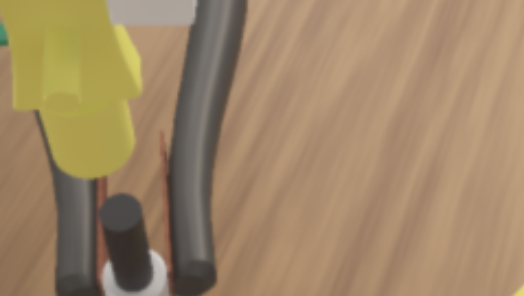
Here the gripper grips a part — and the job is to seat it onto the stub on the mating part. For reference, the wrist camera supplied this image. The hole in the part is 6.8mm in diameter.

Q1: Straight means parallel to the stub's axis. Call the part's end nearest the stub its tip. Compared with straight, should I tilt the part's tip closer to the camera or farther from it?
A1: Farther from the camera.

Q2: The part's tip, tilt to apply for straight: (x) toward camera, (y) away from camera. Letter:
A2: y

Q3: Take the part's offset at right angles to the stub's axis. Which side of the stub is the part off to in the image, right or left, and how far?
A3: Left, 2 mm
